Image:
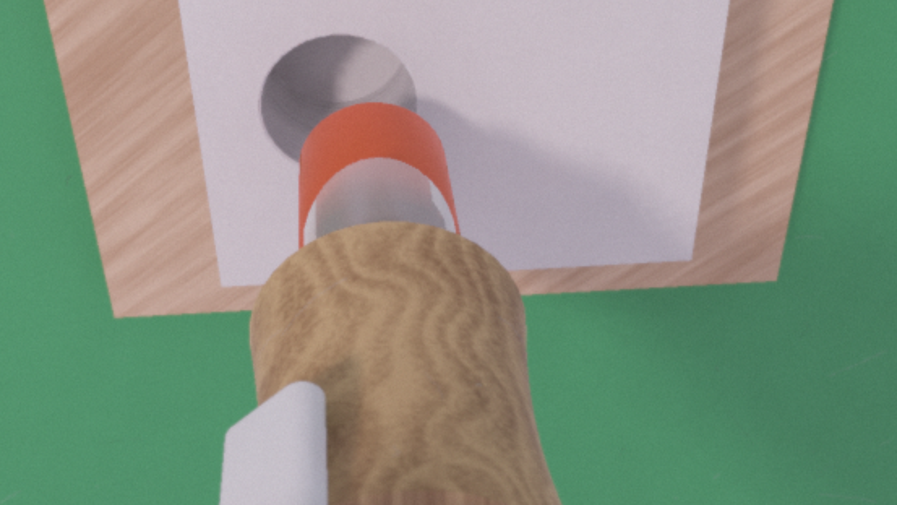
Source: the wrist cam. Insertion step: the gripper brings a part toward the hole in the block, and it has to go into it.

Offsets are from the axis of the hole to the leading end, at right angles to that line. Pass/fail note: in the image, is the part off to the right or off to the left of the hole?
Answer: Off to the right
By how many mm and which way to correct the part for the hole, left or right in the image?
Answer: 5 mm left
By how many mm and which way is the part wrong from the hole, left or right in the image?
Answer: 5 mm right
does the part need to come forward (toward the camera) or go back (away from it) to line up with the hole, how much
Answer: forward, 5 mm
